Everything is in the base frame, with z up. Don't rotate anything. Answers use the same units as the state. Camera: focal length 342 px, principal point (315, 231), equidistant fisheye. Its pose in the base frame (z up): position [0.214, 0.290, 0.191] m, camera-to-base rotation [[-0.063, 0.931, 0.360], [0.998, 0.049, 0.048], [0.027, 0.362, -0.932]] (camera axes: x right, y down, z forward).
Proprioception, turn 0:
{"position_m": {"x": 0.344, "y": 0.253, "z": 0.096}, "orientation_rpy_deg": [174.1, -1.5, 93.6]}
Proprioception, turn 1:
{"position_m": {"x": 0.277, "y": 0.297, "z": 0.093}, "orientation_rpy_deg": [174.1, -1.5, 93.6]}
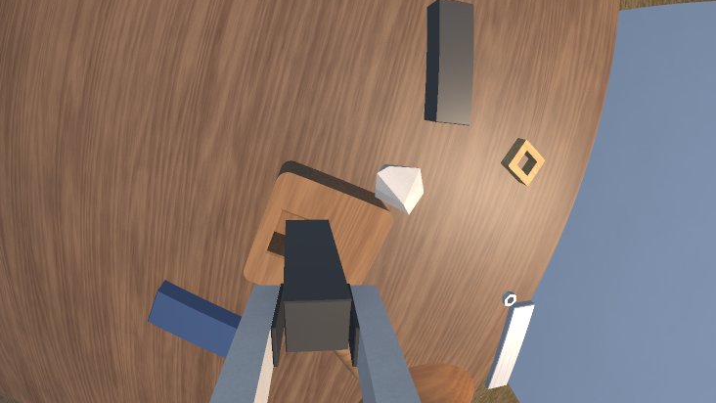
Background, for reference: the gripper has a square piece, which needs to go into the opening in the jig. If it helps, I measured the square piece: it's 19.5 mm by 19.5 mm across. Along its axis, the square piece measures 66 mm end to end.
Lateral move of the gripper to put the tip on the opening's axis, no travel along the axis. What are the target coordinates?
{"x": 0.280, "y": 0.292, "z": 0.093}
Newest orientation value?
[174.1, -1.5, 93.6]
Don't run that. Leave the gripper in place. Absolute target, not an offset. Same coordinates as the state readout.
{"x": 0.277, "y": 0.297, "z": 0.093}
